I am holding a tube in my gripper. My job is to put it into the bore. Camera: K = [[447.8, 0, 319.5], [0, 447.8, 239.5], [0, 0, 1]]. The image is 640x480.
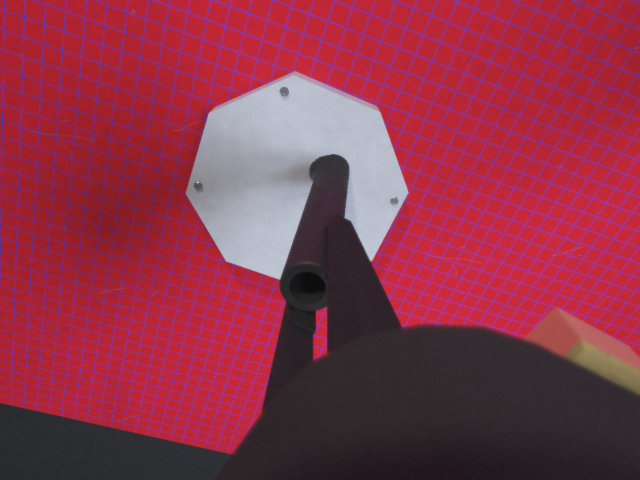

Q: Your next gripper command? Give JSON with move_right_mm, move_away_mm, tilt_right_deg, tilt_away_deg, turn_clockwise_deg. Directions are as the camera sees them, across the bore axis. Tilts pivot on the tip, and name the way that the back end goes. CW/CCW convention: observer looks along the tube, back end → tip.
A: {"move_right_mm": -3.7, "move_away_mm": 2.4, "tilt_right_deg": 5, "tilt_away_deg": 3, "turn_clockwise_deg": 0}
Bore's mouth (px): (327, 173)
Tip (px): (333, 169)
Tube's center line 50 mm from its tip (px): (327, 200)
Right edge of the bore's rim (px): (345, 172)
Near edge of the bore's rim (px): (326, 156)
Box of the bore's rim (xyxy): [309, 156, 345, 190]
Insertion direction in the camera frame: [0.00, -0.46, 0.89]
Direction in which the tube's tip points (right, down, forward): [0.09, -0.43, 0.90]
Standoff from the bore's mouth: 1.0 mm
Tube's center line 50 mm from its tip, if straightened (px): (336, 204)
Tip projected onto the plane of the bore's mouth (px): (333, 169)
